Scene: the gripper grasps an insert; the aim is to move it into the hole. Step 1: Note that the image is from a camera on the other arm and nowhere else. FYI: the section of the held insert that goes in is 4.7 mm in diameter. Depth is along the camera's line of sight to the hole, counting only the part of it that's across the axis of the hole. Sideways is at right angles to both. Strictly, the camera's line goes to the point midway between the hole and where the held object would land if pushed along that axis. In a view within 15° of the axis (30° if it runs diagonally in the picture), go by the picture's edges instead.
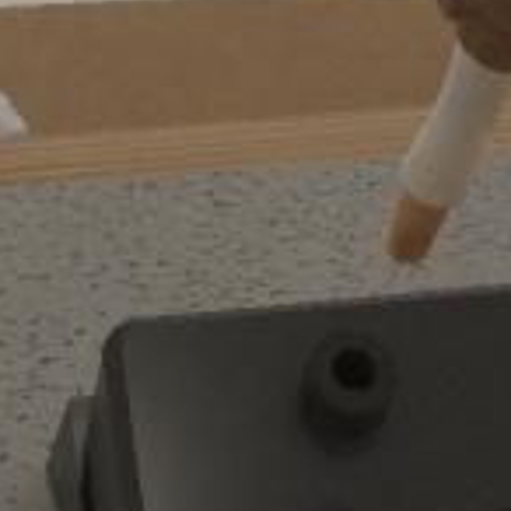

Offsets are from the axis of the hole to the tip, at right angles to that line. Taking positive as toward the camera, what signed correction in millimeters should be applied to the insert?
-1 mm
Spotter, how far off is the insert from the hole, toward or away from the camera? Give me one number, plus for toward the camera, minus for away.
+1 mm
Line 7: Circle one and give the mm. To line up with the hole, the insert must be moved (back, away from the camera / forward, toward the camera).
Back, away from the camera, 1 mm
